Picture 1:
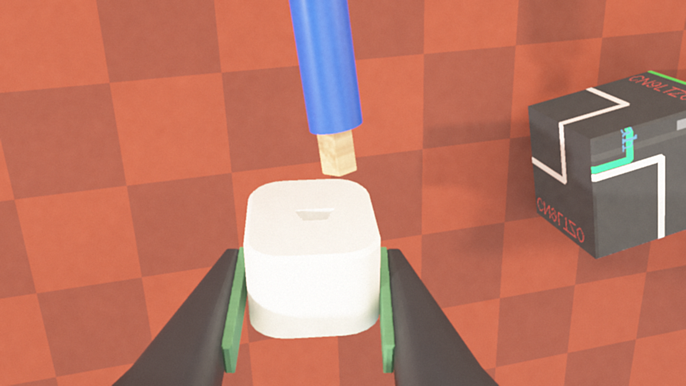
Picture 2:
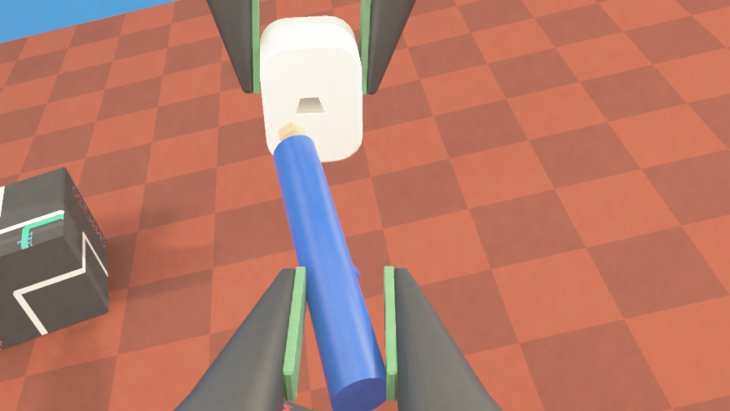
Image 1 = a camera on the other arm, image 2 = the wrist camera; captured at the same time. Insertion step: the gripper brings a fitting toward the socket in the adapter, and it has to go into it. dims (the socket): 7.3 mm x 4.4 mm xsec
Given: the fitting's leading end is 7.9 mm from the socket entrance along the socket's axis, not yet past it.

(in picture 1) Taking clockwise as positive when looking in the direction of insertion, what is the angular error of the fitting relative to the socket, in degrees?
-30°
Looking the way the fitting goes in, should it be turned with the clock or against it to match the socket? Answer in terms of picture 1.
With it
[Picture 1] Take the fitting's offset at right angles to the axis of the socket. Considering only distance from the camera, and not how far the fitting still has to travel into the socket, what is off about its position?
It is too far from the camera
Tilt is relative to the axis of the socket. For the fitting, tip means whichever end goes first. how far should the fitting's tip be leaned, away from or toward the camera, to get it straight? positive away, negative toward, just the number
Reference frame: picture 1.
+2°
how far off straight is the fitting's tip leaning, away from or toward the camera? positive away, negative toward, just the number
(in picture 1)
-2°
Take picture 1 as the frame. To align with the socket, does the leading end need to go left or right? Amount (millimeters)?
left, 5.4 mm
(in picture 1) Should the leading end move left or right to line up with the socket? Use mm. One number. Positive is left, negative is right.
5.4
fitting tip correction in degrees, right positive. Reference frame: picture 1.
-7
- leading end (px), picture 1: x=342, y=171
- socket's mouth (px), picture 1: x=314, y=214
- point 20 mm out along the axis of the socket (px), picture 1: x=311, y=112
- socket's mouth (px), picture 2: x=309, y=106
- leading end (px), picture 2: x=288, y=130
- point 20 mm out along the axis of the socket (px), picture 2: x=314, y=150
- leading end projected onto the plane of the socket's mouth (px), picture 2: x=287, y=113
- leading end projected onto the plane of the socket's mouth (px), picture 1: x=343, y=209
